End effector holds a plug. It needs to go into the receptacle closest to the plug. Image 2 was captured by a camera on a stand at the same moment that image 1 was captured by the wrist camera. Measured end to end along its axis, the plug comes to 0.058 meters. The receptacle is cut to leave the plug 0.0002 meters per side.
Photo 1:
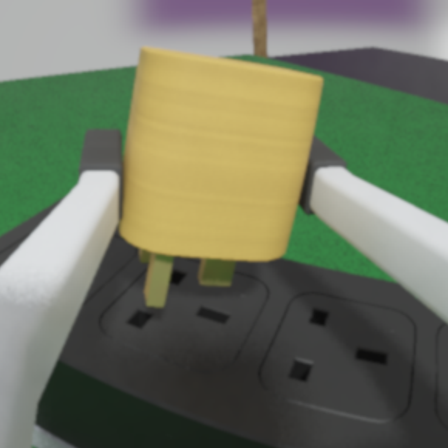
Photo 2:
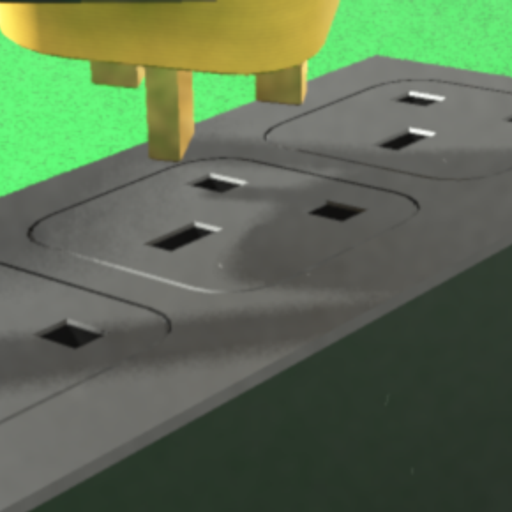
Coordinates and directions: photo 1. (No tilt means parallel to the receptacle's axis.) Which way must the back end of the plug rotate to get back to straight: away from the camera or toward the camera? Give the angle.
Toward the camera, 9°
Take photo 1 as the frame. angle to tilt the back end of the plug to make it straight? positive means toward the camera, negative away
+9°
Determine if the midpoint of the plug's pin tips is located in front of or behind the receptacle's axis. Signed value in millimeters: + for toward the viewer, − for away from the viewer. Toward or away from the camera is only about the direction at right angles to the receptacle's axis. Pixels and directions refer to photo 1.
4.4
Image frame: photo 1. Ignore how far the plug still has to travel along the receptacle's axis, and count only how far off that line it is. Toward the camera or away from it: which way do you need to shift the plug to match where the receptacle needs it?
Away
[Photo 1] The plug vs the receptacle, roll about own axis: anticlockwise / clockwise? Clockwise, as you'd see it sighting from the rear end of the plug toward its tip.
Anticlockwise
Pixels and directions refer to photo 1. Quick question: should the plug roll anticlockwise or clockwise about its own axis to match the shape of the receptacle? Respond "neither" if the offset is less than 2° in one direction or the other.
Clockwise
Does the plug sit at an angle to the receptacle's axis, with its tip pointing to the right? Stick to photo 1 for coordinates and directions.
No
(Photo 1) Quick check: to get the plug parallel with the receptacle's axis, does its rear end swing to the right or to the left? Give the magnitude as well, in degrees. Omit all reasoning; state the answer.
Left, 7°
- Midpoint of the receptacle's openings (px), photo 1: [188, 306]
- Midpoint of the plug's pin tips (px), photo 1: [185, 281]
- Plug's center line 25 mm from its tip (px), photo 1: [203, 192]
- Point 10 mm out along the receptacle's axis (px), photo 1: [190, 279]
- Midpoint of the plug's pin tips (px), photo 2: [184, 121]
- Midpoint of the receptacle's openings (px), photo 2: [224, 218]
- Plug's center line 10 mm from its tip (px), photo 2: [182, 49]
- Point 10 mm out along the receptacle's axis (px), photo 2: [214, 145]
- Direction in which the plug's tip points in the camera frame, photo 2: [-0.08, 0.80, 0.60]
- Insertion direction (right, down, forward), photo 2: [0.05, 0.88, 0.47]
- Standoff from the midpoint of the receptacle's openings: 12.6 mm
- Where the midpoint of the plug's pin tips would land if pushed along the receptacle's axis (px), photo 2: [197, 213]
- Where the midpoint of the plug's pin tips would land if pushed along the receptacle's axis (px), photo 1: [183, 316]
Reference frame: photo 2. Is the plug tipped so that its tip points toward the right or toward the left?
Its tip points toward the left.
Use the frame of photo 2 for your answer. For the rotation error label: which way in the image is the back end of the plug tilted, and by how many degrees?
Right, 5°
